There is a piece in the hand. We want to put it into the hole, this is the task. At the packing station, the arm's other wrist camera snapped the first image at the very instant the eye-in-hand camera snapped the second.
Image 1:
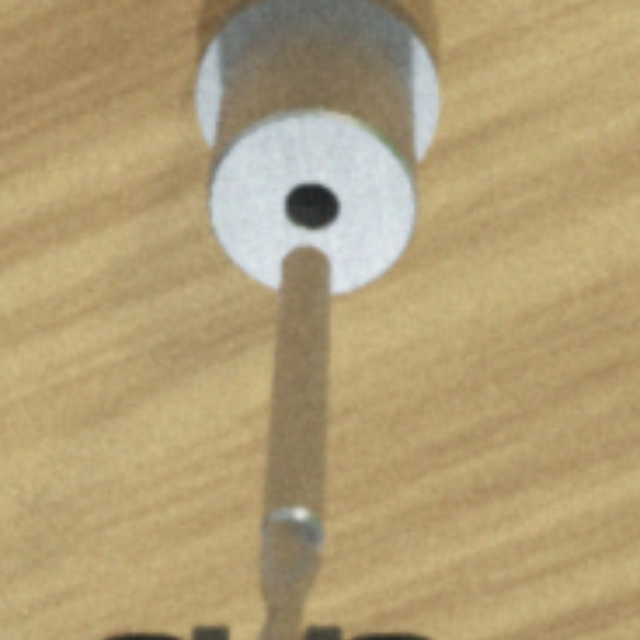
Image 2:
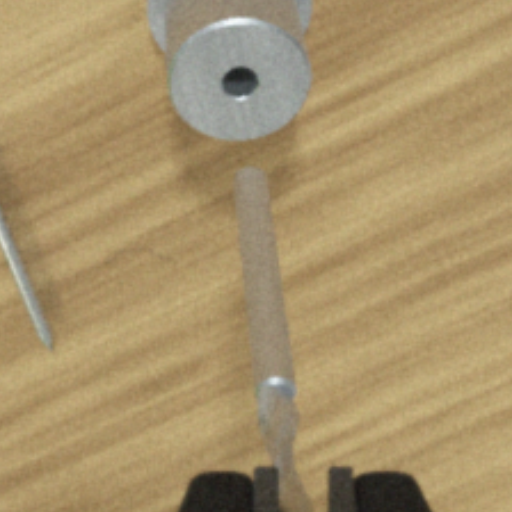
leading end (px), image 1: [306, 265]
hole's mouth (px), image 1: [311, 207]
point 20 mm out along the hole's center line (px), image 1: [303, 372]
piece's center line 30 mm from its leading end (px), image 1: [290, 567]
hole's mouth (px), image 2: [239, 83]
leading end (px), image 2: [249, 178]
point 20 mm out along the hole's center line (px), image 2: [255, 199]
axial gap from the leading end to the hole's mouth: 1.25 cm
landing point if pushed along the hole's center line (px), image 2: [240, 107]
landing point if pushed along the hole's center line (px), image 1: [311, 169]
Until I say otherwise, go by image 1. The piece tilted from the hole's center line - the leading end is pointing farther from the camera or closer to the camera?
farther
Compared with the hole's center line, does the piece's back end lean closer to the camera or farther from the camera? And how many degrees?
closer, 1.7 deg
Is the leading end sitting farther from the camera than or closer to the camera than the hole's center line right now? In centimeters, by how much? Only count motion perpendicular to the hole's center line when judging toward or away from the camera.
closer, 0.31 cm
